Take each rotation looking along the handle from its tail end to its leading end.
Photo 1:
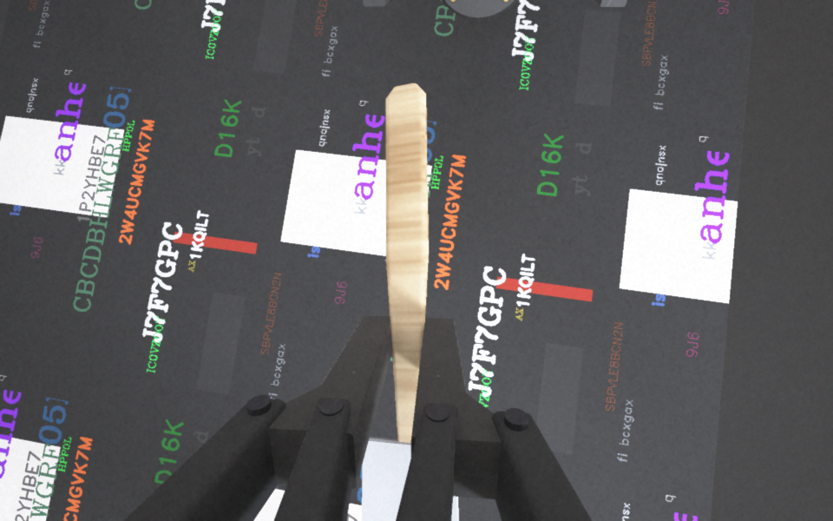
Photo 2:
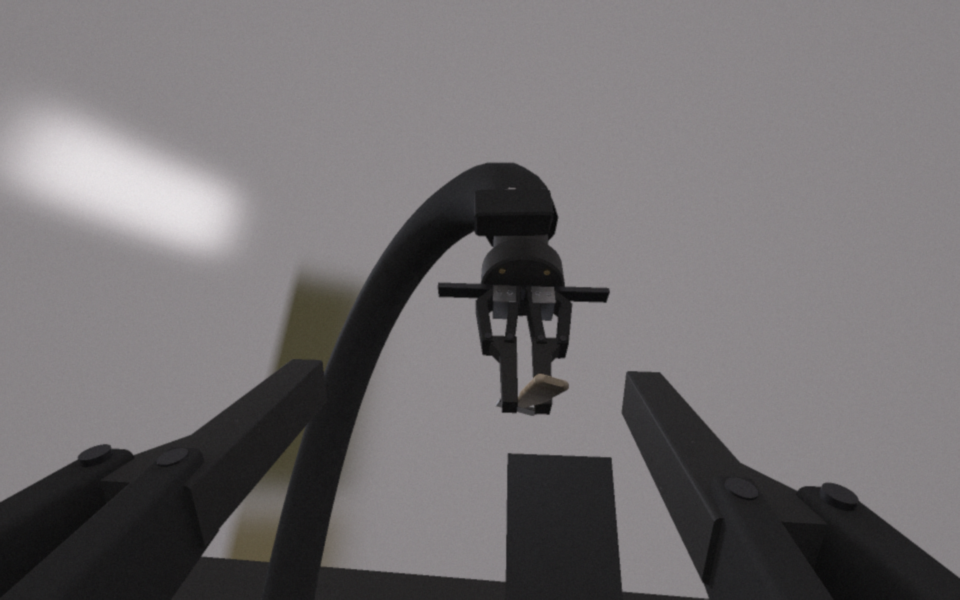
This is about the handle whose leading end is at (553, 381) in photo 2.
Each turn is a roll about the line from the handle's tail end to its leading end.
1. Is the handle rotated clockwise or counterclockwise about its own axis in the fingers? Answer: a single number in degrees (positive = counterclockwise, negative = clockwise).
12.2
